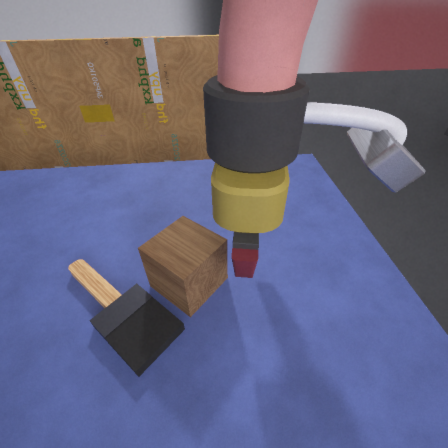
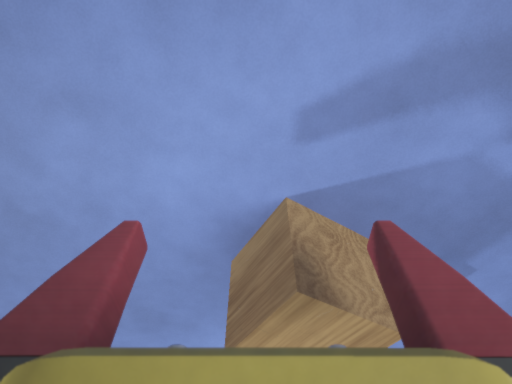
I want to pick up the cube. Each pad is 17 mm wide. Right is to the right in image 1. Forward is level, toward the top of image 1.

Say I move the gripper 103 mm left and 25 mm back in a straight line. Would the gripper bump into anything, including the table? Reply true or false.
true
